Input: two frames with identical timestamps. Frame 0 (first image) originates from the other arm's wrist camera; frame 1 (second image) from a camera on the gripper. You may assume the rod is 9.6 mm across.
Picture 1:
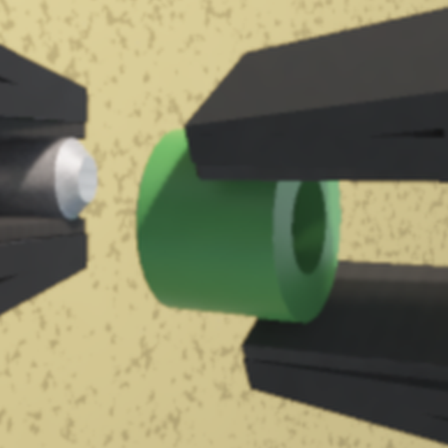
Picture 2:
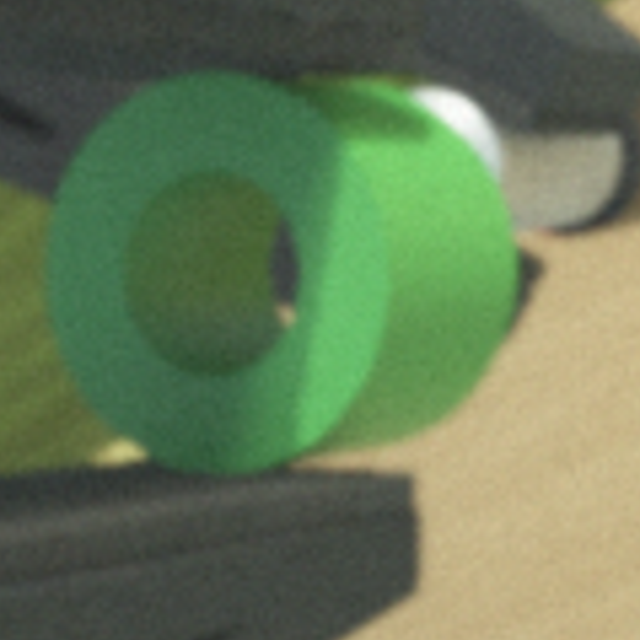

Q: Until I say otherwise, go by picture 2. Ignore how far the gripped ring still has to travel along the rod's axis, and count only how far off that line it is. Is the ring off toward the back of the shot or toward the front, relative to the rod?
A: Toward the back
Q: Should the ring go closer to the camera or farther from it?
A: Closer
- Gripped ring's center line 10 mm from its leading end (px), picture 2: [263, 270]
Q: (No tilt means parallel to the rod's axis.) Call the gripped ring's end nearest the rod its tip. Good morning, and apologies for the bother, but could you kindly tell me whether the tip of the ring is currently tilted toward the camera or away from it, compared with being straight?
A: Toward
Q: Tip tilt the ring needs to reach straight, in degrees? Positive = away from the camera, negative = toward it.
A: +6°
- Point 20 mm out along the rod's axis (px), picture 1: [256, 180]
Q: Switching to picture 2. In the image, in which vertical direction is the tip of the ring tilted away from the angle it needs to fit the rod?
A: Down
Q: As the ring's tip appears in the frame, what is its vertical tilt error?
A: Tip tilted down
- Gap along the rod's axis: 10 mm
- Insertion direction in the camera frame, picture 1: [-0.88, 0.00, 0.48]
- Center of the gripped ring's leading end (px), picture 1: [176, 218]
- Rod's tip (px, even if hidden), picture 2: [414, 171]
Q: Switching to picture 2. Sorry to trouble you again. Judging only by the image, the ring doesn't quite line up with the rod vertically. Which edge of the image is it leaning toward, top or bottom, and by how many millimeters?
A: Bottom, 5 mm
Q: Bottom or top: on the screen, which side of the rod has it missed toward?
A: bottom
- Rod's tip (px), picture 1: [88, 178]
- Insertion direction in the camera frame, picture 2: [0.41, -0.05, 0.91]
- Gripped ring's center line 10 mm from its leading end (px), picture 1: [259, 222]
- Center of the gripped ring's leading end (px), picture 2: [351, 266]
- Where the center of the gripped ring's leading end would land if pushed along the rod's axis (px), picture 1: [95, 216]
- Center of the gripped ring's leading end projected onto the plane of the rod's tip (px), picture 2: [413, 255]
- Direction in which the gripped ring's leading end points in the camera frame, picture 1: [-0.81, -0.02, 0.58]
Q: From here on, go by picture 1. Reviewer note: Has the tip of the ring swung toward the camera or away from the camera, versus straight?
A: The tip has swung 7° away from the camera.
